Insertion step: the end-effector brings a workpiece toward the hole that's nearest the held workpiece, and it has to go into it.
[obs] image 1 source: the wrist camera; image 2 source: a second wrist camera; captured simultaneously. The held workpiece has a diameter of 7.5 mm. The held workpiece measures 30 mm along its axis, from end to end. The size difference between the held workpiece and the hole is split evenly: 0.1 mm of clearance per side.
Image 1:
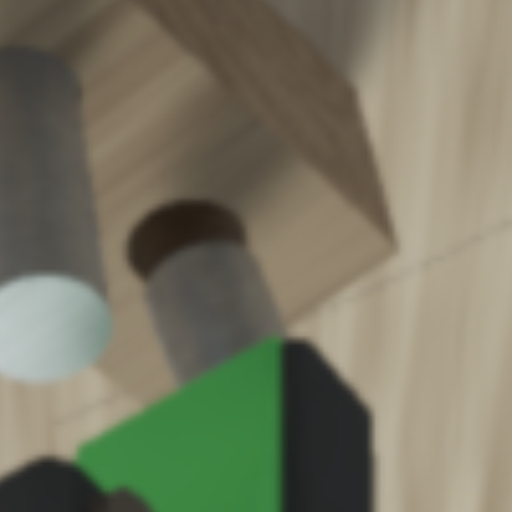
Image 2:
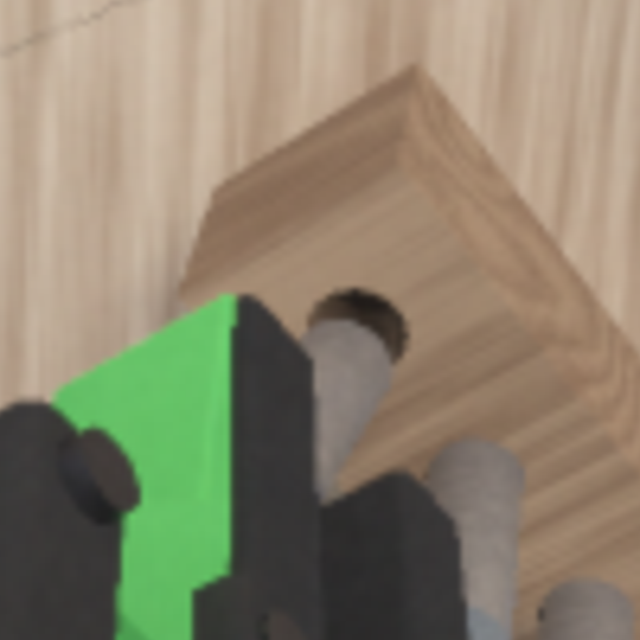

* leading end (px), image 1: (202, 285)
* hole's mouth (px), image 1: (186, 246)
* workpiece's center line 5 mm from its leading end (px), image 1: (225, 344)
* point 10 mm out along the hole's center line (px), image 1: (205, 354)
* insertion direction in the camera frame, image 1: [-0.15, -0.72, 0.68]
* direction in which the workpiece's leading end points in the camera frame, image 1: [-0.31, -0.77, 0.56]
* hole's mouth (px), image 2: (356, 333)
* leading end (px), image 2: (343, 366)
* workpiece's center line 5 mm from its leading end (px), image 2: (324, 395)
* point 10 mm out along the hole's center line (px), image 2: (341, 406)
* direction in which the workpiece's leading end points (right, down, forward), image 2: [0.31, -0.45, 0.84]
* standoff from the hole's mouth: 4.2 mm
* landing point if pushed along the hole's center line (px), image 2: (349, 336)
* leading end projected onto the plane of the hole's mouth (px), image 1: (194, 242)

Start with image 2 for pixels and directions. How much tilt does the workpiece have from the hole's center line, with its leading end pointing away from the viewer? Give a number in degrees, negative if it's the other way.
5

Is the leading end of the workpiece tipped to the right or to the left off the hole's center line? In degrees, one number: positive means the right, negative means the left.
10

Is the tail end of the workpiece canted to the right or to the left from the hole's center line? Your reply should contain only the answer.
left

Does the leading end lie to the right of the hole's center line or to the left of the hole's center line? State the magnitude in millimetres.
left, 0.5 mm

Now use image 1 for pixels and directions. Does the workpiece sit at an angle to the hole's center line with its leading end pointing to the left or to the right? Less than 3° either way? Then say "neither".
left
